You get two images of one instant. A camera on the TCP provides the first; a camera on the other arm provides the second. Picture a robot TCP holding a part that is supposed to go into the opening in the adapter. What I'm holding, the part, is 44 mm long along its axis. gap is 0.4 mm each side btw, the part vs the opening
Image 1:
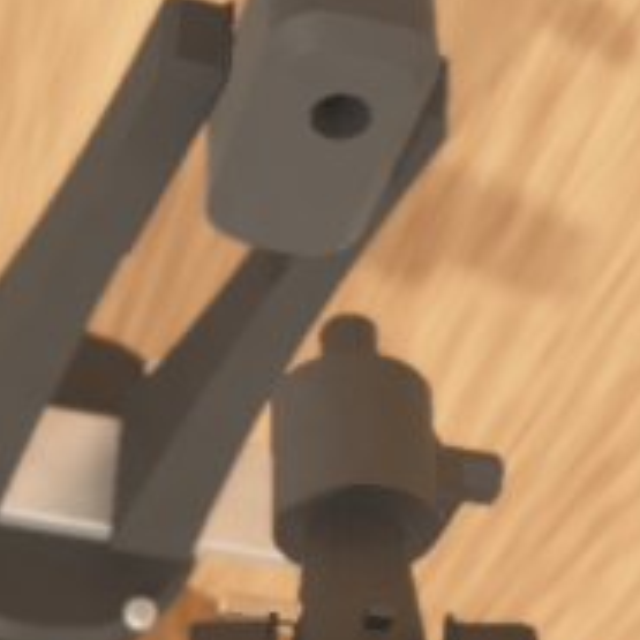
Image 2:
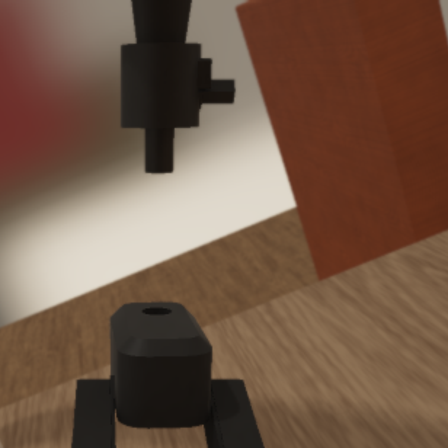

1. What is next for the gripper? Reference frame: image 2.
It's lined up and straight, so slide it straight in.
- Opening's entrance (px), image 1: (340, 117)
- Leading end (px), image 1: (348, 330)
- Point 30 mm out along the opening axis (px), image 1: (349, 360)
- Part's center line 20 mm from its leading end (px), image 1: (355, 513)
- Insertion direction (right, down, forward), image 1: [0.00, -0.86, 0.51]
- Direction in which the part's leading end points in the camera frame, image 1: [0.00, -0.86, 0.51]
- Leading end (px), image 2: (158, 172)
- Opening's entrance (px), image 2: (156, 311)
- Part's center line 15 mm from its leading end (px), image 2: (160, 86)
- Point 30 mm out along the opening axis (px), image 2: (159, 153)
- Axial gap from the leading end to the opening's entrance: 26.6 mm
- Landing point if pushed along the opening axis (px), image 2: (156, 311)
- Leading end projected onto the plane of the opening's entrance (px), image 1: (340, 117)
